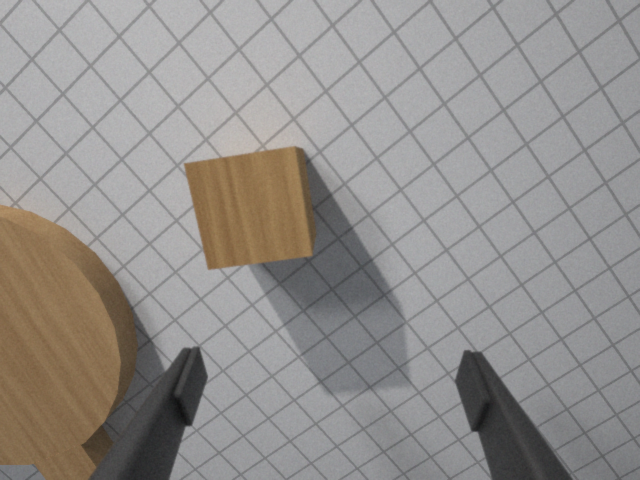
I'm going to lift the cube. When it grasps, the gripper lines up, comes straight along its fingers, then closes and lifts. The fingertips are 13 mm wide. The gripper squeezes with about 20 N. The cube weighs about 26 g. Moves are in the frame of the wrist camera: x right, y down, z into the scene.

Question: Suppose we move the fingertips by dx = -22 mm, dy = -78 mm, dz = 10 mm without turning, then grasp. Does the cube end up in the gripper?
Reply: No.

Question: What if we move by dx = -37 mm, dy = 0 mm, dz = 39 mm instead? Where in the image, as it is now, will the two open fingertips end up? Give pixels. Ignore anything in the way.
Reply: (141, 327) and (322, 329)

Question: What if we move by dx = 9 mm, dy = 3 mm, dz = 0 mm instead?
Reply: (236, 372) and (491, 376)

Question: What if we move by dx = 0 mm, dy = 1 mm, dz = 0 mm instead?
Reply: (204, 364) and (458, 368)

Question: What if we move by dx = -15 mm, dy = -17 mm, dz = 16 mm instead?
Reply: (174, 292) and (392, 294)

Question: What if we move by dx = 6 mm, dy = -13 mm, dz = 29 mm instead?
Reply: (247, 297) and (444, 299)

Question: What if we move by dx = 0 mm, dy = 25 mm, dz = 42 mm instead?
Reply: (238, 387) and (417, 390)
